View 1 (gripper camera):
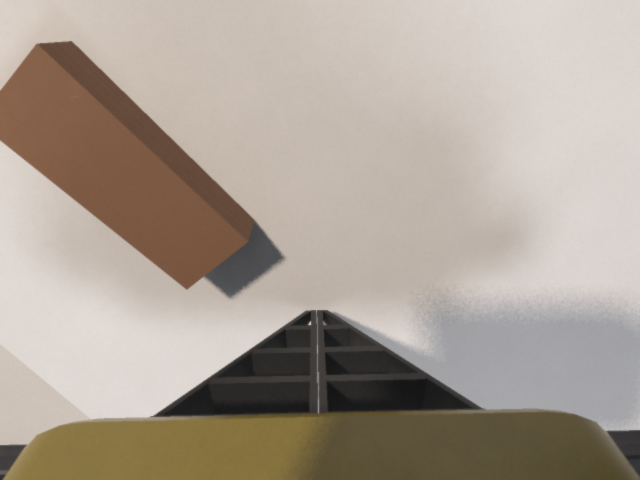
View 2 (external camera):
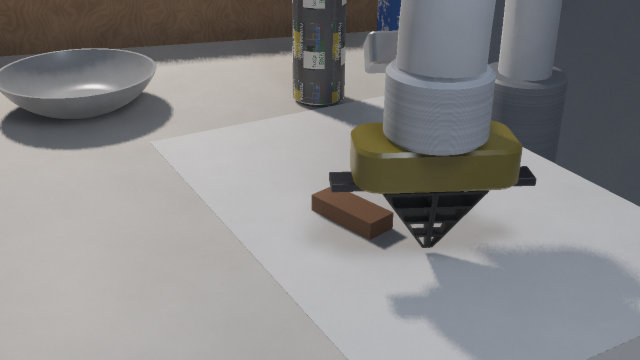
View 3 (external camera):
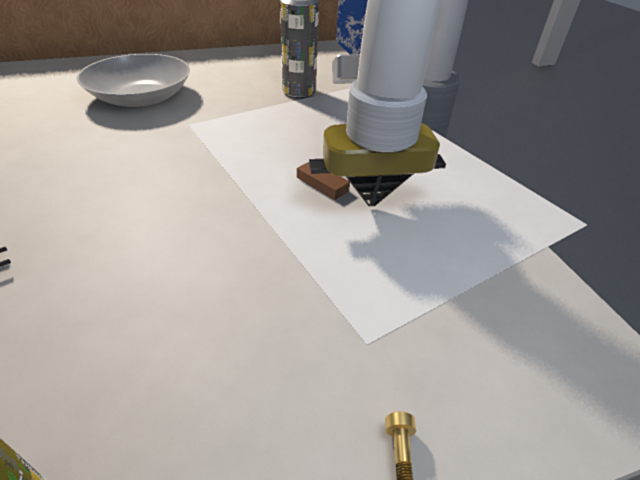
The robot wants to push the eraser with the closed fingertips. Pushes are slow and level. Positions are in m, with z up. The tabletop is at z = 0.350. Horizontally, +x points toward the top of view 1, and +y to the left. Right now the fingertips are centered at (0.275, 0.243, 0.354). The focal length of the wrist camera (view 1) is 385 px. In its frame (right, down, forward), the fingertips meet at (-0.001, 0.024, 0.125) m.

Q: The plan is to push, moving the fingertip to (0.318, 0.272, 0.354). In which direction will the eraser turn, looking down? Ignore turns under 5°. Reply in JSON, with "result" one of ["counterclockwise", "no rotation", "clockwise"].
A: {"result": "counterclockwise"}

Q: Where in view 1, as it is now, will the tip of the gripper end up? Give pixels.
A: (207, 192)
